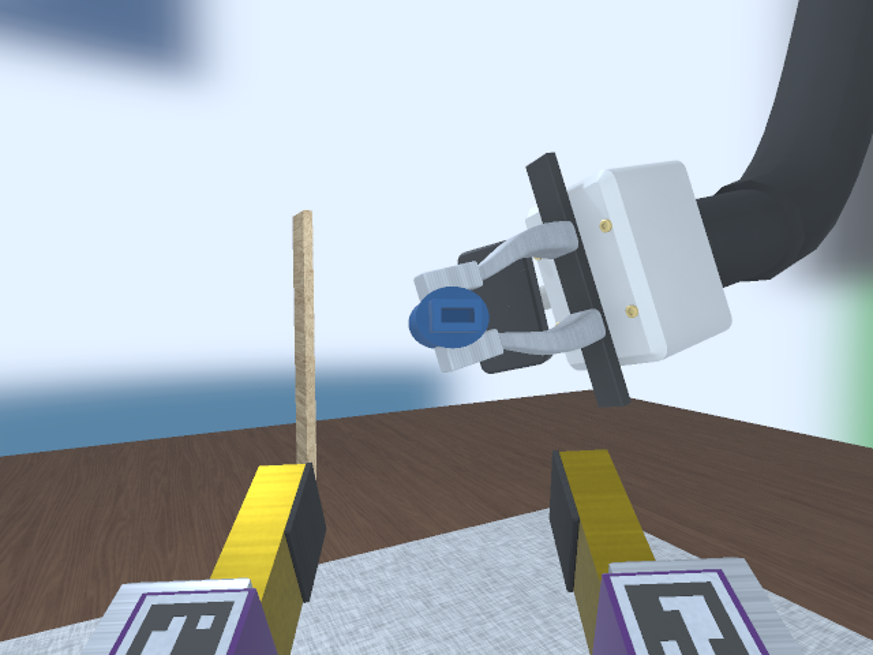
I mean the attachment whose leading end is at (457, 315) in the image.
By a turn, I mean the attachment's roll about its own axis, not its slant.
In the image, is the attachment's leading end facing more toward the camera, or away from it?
toward
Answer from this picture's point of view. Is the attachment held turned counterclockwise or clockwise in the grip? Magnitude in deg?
16° clockwise
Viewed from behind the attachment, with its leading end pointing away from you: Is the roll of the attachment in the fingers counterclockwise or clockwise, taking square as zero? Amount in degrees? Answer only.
16° counterclockwise
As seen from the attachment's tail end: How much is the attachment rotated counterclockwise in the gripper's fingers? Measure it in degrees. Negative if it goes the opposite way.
+16
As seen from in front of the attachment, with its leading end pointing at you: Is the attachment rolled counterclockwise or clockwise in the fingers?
clockwise
